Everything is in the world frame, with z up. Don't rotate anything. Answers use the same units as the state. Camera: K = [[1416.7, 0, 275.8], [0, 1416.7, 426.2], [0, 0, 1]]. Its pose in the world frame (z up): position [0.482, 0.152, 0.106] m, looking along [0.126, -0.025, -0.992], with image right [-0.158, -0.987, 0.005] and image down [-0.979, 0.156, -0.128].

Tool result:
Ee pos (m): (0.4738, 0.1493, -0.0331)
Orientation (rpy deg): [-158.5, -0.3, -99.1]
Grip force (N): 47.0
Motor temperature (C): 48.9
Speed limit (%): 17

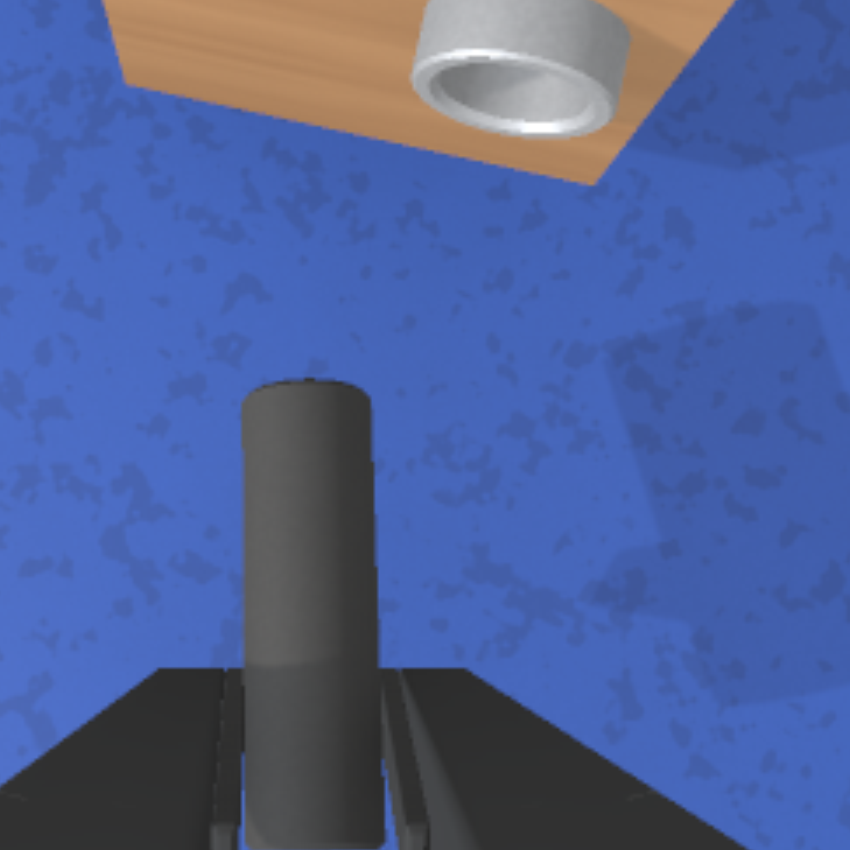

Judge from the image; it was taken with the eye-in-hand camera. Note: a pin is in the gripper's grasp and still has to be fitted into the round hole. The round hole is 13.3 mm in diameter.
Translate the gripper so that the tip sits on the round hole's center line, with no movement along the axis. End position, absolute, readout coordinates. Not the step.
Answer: (0.4694, 0.1381, -0.0134)
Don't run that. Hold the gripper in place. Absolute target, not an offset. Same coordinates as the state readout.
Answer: (0.4738, 0.1493, -0.0331)
